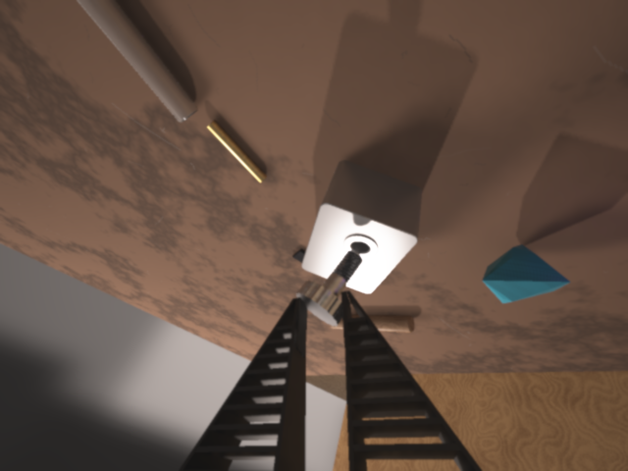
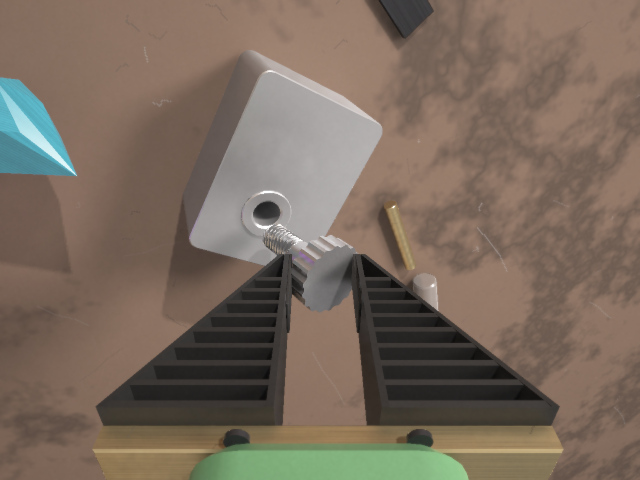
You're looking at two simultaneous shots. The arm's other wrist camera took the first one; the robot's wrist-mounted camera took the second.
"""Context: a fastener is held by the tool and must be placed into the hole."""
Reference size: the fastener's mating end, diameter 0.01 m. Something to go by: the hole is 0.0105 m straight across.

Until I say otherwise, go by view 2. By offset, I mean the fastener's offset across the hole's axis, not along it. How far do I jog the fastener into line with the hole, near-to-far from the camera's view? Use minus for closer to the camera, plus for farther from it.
-3.8 mm
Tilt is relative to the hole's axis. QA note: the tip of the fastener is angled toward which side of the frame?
Left
